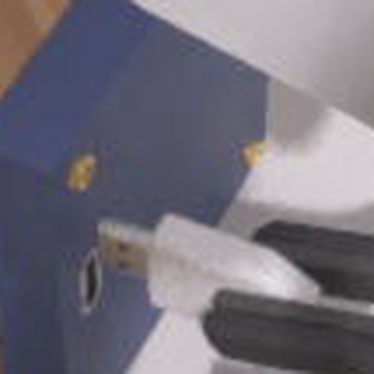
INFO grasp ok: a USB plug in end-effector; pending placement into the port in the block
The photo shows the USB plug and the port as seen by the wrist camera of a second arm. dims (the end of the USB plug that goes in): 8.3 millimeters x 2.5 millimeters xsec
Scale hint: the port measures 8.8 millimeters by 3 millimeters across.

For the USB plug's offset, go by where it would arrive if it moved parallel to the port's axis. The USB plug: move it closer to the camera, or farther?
Farther
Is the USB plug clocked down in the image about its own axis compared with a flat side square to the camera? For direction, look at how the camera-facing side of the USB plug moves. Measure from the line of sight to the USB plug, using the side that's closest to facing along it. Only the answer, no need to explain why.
No
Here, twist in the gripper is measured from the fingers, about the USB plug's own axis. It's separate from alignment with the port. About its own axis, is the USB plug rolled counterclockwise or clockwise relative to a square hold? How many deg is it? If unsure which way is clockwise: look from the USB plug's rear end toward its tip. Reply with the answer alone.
Counterclockwise, 2°
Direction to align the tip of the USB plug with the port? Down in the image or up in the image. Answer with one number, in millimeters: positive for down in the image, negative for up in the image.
5.1
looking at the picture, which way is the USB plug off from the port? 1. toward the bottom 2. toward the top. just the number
2
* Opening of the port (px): (90, 281)
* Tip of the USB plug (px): (101, 238)
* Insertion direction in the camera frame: [-0.89, -0.36, 0.28]
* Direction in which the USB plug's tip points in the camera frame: [-0.91, -0.33, 0.26]
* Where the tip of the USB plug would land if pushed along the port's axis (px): (85, 231)
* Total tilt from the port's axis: 3°
